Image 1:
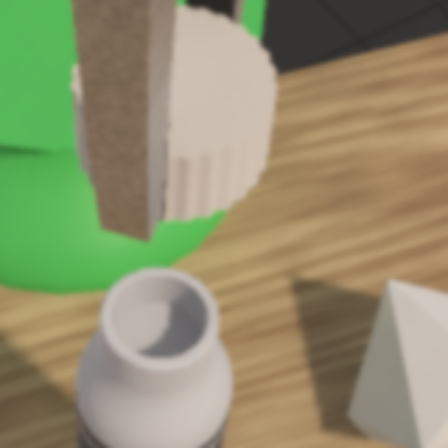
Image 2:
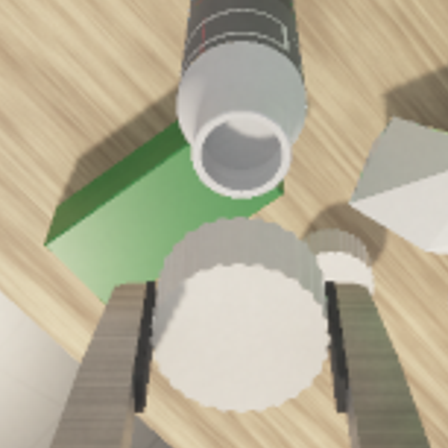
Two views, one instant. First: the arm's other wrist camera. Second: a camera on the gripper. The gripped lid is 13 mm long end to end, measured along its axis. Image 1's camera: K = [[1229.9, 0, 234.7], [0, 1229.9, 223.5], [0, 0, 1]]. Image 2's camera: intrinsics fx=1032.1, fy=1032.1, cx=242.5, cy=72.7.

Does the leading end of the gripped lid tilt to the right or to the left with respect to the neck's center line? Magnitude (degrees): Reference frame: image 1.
right, 2 deg
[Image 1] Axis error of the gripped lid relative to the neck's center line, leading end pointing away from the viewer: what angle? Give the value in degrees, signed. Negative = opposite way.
0
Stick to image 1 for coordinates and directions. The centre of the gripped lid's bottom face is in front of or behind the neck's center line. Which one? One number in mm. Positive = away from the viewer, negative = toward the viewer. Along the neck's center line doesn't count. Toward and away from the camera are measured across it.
0.1
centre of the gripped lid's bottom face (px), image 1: (172, 143)
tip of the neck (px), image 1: (160, 316)
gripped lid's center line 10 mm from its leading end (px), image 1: (174, 94)
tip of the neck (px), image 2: (241, 155)
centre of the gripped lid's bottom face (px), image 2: (241, 288)
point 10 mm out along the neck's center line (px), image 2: (241, 180)
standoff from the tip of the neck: 45.0 mm
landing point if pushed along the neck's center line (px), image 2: (241, 154)
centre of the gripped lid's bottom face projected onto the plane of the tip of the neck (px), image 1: (158, 315)
